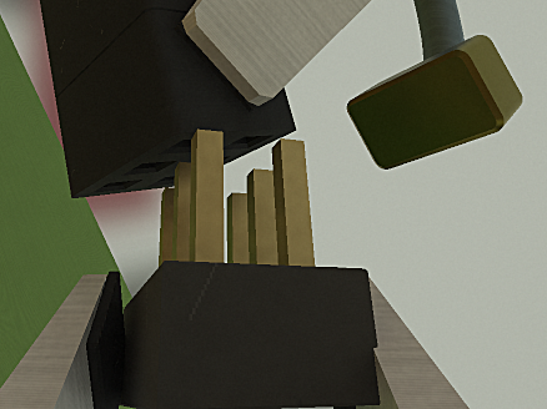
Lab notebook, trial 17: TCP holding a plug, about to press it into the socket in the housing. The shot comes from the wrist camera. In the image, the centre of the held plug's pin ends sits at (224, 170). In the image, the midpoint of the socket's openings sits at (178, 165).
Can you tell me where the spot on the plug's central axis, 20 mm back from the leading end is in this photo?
(226, 301)
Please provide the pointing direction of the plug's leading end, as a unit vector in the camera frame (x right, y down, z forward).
[-0.02, -0.89, 0.46]
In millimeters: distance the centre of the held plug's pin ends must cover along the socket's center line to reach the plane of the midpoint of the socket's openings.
4.3 mm
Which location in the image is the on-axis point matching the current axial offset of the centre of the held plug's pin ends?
(184, 188)
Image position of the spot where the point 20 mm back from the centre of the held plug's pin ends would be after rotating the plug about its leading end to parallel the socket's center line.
(256, 298)
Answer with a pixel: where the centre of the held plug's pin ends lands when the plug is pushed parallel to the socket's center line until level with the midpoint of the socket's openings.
(218, 144)
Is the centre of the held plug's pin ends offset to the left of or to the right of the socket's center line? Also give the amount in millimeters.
7.4 mm right
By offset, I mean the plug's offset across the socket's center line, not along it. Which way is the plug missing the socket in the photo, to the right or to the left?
It's missing it to the right.
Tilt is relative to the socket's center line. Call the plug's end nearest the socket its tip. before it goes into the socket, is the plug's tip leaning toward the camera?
no
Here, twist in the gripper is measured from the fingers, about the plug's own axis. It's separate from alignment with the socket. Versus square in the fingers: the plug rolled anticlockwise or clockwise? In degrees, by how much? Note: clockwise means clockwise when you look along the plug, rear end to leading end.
16° clockwise
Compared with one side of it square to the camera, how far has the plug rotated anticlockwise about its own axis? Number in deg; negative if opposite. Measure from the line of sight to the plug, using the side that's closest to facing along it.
-16
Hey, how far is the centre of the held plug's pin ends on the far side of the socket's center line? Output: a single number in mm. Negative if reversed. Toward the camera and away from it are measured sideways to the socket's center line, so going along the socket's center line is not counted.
-9.1
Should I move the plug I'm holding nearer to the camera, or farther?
I should move it farther.
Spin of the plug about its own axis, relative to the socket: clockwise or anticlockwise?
anticlockwise
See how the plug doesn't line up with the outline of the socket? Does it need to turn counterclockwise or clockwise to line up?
clockwise
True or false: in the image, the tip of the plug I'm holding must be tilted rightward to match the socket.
False
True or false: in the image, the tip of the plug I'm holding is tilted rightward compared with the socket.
True
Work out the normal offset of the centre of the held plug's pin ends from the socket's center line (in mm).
11.7
